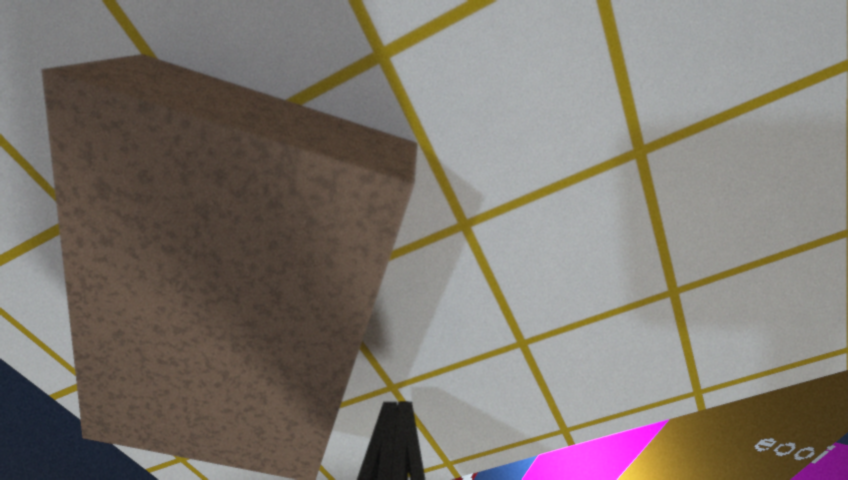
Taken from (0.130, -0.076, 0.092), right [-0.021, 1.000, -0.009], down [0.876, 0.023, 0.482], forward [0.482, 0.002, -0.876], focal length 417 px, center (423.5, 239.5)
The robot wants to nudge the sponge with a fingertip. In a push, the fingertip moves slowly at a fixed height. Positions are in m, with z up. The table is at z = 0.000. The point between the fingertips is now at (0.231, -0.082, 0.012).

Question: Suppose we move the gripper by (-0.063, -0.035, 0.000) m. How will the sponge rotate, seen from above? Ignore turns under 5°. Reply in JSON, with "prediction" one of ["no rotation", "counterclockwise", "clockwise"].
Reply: {"prediction": "counterclockwise"}

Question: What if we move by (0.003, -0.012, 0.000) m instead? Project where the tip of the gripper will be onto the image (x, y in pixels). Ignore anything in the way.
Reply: (357, 423)
